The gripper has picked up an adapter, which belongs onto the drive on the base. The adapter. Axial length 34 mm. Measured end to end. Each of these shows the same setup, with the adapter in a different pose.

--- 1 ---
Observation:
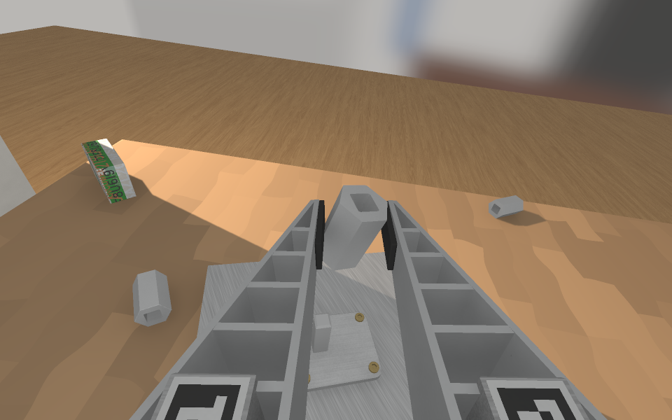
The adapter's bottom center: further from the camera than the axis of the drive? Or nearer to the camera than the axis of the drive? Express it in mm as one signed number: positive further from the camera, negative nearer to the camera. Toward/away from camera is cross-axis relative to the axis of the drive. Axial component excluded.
0.4
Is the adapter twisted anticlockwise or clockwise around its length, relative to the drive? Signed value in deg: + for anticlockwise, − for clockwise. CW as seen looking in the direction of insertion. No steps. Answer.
11.5
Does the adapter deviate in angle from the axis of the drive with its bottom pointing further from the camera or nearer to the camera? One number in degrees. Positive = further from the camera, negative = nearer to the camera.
4.7
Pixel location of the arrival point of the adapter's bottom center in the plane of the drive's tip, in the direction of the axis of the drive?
(326, 319)

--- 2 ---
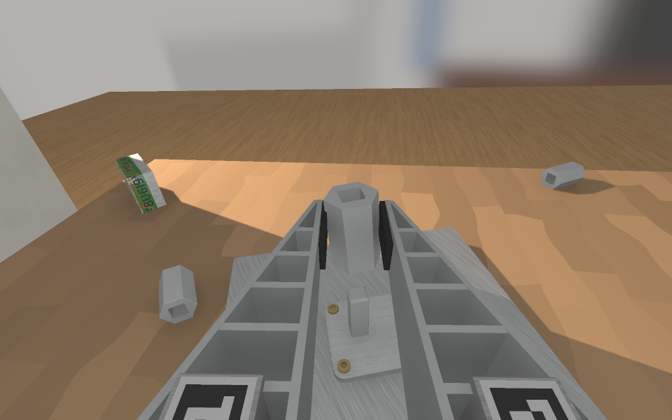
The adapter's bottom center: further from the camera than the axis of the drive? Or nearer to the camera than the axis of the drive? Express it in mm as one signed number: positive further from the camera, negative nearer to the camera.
1.7
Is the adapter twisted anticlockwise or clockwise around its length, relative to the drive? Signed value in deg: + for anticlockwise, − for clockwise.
1.6
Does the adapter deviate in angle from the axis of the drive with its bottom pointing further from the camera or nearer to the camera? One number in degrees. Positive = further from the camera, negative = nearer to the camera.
-1.6
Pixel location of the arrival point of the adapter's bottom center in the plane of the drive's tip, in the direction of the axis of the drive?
(357, 290)

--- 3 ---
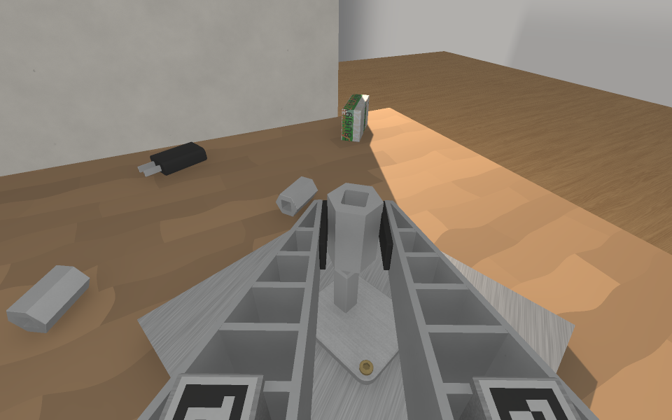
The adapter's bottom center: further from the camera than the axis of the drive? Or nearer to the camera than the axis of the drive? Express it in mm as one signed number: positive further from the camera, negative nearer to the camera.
-3.0
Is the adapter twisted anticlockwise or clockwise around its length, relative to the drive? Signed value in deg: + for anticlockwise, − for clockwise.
31.9
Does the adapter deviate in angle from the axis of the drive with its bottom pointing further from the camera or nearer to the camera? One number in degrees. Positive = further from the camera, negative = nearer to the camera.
2.0
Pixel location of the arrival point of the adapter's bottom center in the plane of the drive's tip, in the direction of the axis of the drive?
(350, 272)

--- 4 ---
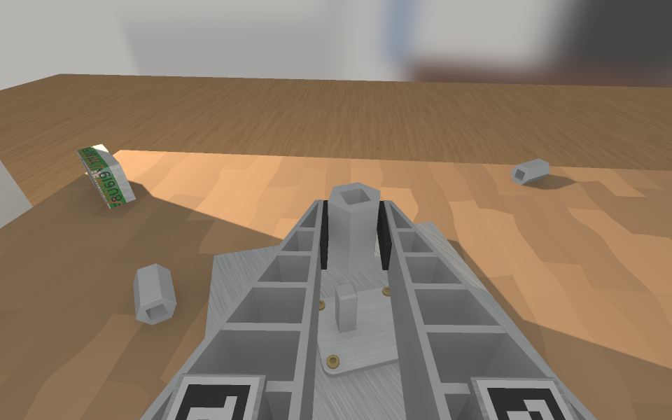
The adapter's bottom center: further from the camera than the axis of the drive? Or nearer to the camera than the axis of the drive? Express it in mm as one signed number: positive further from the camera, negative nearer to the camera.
1.7
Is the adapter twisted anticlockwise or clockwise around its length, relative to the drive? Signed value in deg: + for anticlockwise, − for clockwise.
6.0
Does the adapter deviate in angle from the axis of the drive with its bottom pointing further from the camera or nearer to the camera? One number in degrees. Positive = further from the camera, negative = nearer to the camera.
0.0
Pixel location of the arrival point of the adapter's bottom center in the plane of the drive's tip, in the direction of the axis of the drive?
(351, 287)

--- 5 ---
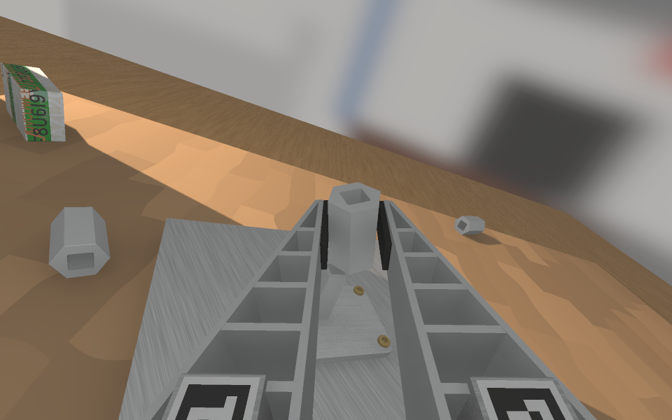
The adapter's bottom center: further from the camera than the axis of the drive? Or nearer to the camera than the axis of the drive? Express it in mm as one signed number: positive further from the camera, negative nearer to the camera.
2.6
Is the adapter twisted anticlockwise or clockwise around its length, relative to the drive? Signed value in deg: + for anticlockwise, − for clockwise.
2.7
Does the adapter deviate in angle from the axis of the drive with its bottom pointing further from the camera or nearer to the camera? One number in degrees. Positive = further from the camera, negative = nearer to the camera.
13.8
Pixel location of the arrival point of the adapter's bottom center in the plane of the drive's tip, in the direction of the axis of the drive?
(346, 270)

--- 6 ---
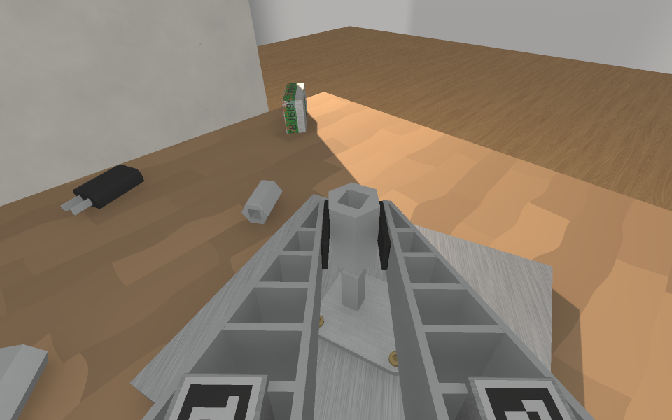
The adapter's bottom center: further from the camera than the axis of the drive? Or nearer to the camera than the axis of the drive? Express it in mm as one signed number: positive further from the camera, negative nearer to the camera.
0.2
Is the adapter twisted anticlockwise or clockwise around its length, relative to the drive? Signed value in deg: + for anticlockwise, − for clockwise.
0.0
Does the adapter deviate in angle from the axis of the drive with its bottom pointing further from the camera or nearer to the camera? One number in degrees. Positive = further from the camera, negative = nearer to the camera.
0.4
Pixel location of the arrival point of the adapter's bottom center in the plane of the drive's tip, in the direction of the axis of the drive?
(353, 266)

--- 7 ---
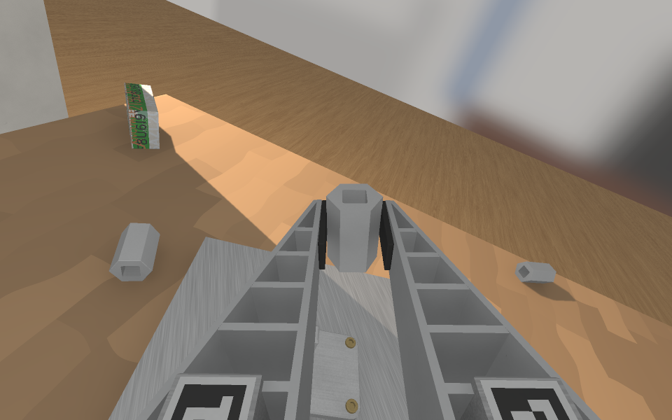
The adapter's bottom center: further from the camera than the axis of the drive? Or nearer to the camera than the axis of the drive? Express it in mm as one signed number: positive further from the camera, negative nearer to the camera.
17.4
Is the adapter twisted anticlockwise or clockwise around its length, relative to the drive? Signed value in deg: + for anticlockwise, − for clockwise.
0.0
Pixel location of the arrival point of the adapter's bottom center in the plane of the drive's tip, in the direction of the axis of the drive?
(327, 308)

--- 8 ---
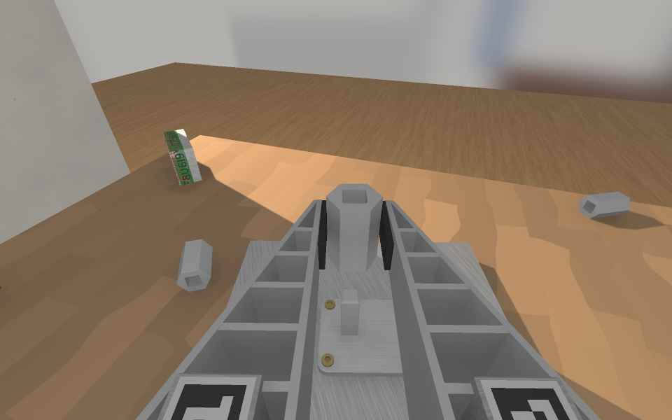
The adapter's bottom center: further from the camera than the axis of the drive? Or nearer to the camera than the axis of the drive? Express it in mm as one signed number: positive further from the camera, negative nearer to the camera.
0.0
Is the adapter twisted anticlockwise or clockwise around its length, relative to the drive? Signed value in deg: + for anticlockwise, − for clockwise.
0.0
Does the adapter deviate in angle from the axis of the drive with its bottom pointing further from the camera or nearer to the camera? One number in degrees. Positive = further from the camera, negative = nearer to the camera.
0.0
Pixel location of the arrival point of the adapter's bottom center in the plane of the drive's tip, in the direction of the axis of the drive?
(350, 294)
